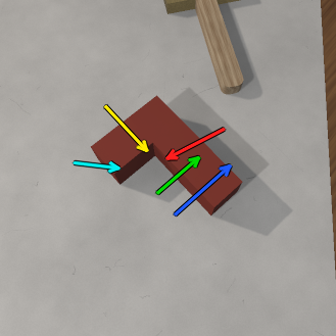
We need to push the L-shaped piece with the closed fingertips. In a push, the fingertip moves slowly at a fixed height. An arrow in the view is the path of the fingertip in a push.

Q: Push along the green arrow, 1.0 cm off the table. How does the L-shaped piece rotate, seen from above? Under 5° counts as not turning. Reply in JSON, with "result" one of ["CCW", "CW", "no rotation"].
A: {"result": "CCW"}
